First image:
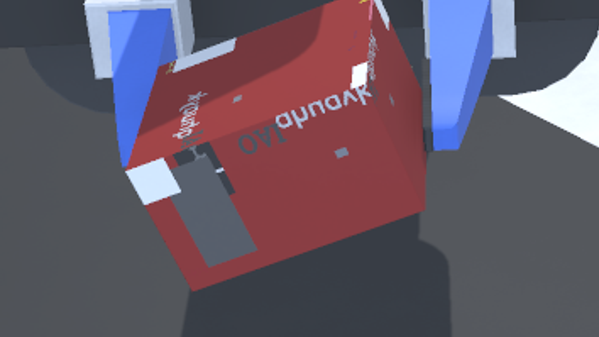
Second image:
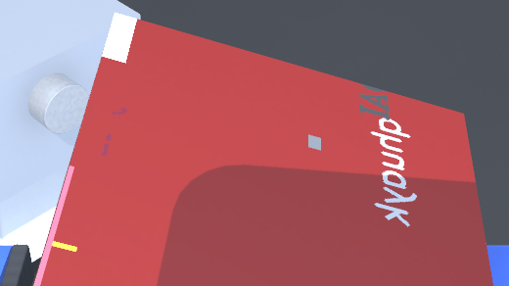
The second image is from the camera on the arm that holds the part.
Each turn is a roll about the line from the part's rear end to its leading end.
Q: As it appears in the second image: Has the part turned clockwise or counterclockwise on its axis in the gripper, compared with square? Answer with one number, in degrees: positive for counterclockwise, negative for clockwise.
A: -19
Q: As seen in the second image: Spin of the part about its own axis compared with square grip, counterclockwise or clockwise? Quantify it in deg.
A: 19° clockwise
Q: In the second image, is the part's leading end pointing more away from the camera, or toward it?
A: Away
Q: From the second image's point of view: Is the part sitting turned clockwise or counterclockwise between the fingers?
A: Clockwise
